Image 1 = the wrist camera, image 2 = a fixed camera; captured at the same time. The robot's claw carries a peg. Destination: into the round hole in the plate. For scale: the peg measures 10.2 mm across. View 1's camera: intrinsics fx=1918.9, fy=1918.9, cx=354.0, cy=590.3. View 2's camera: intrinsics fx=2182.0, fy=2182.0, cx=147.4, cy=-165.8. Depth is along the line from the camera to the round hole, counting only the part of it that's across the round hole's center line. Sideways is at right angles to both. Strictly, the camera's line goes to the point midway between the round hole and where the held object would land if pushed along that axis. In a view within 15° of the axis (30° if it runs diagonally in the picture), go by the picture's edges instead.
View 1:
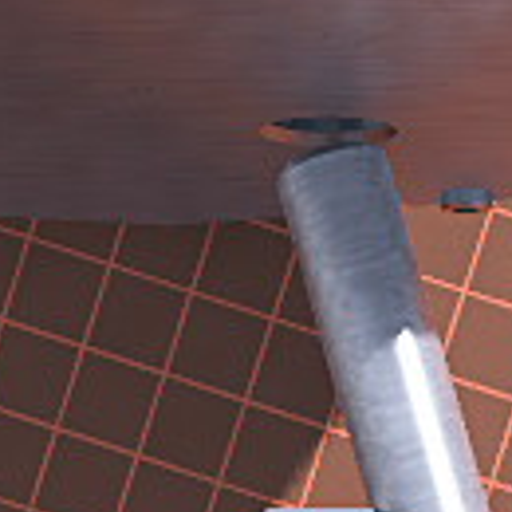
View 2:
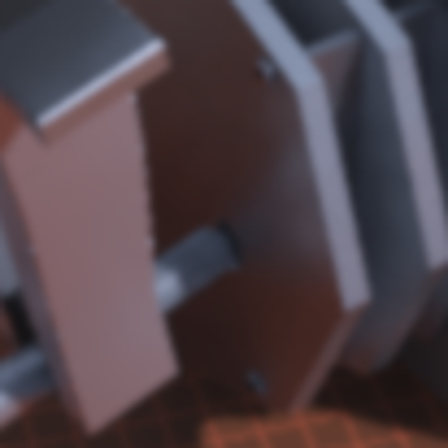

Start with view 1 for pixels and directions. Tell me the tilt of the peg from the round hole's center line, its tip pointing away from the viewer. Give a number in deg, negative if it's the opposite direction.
7.6

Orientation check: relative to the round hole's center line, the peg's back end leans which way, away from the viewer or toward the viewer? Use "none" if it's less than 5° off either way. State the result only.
Toward

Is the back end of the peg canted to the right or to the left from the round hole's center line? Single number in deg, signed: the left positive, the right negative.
-15.7

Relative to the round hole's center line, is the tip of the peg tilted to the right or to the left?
Left
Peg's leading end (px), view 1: [328, 159]
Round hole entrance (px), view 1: [328, 132]
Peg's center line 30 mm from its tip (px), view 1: [419, 476]
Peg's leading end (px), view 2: [216, 247]
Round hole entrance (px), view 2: [225, 243]
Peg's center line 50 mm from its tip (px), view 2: [63, 351]
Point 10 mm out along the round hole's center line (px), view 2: [188, 260]
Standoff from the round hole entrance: 2 mm
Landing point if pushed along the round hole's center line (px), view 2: [225, 243]
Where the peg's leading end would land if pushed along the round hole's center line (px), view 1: [328, 132]
